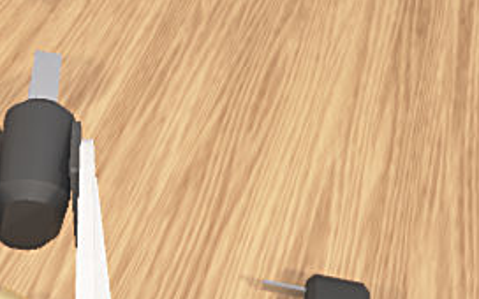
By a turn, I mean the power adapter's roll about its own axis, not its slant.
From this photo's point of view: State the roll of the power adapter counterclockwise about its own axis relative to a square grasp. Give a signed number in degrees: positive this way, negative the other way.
-12
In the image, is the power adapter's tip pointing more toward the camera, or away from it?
away
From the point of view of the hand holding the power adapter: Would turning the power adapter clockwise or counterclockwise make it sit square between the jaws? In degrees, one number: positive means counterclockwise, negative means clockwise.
12
